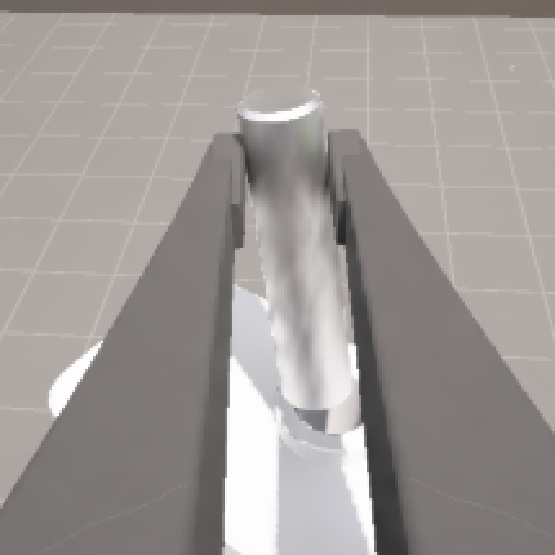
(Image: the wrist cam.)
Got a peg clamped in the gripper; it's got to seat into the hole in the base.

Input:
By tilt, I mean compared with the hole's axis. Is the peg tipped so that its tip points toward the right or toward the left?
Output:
Its tip points toward the right.
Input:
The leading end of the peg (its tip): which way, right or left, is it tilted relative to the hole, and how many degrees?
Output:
Right, 6°
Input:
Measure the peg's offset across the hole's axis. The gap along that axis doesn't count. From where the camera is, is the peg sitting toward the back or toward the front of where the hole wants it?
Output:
front
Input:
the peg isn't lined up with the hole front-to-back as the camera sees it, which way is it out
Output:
forward, toward the camera
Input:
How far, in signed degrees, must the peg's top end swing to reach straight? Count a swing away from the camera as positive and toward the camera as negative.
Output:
-7°
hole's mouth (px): (334, 399)
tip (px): (318, 387)
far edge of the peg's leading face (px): (318, 366)
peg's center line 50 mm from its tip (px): (287, 169)
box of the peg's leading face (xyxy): [287, 366, 348, 410]
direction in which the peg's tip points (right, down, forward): [0.13, 0.91, 0.40]
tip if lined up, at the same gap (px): (334, 378)
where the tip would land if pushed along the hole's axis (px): (318, 409)
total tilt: 9°
